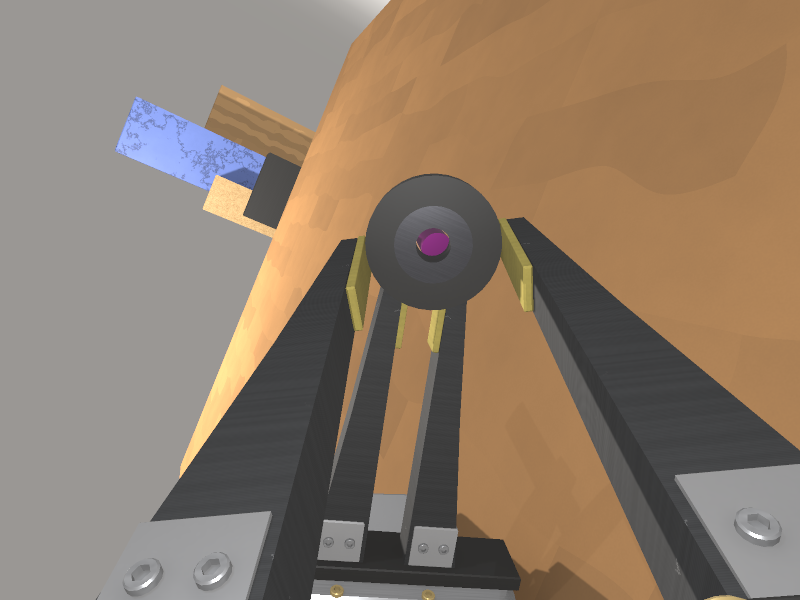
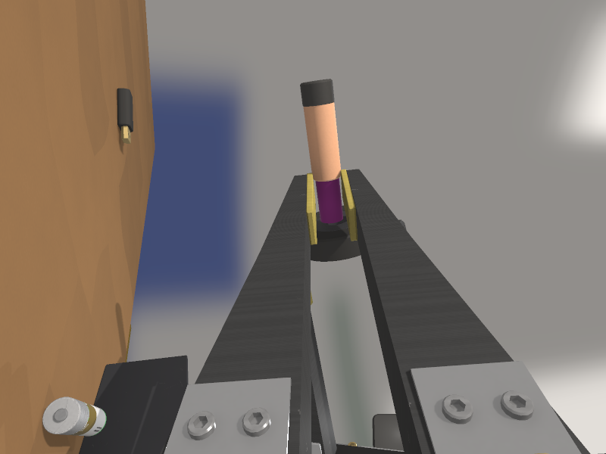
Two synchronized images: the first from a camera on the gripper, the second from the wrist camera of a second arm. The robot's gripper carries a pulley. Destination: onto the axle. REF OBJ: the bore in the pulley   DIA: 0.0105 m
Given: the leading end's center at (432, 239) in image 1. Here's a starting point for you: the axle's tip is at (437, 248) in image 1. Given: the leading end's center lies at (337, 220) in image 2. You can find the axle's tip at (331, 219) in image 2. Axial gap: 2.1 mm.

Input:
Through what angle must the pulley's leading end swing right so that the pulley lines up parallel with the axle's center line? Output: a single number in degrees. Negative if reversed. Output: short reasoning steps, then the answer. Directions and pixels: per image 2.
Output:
Leading end at (337, 220)
10 mm back along its center line: (341, 241)
If it were straight, that would be at (339, 241)
The difference has a component of 2.1 px right
At about 2.25 px/mm, that's 2.1 / 2.25 = 0.9 mm
Its back end leans asin(0.9 / 10) = 5° that way, so its leading end points left
Answer: 5

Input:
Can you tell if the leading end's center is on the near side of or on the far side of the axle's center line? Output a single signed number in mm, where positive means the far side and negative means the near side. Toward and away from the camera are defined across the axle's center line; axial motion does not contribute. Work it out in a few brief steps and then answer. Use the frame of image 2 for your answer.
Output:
Image 2: leading end at (337, 220), axle at (331, 219)
Image 1: leading end at (432, 239), axle at (437, 248)
Let g be the gap along the axis, d the offset away from image 2's camera, and s the offset to the right in image 2
s ≈ 2.3 mm
In image 2 it looks 0.9 mm out along the axis: 0.93 g - 0.36 d = 0.9
In image 1 it looks 0.3 mm across the axis (right is positive): 0.69 d - 0.73 s = 0.3
Solving: g = 2.1 mm, d = 2.9 mm
Answer: 2.9

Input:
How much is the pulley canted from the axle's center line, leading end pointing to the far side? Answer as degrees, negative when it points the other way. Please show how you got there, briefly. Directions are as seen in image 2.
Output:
Leading end at (337, 220)
10 mm back along its center line: (341, 241)
If it were straight, that would be at (339, 241)
The difference has a component of 0.2 px to the near side
At about 0.93 px/mm, that's 0.2 / 0.93 = 0.2 mm
Its back end leans asin(0.2 / 10) = 1° that way, so its leading end points to the far side
Answer: 1

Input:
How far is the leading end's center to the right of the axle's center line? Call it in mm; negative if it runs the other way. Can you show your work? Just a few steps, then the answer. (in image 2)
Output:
Leading end at (337, 220), axle at (331, 219)
Gap along the axis ≈ 2.1 mm
Pushed straight on, it lands at (336, 216)
Its miss has a component of 5.3 px right
Scale that way ≈ 2.32 px/mm
Offset = 5.3 / 2.32 = 2.3 mm
Answer: 2.3
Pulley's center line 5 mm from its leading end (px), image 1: (432, 242)
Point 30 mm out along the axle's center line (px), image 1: (452, 269)
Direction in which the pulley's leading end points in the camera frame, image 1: [0.03, -0.30, 0.95]
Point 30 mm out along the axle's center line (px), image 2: (338, 279)
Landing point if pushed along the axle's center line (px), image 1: (431, 238)
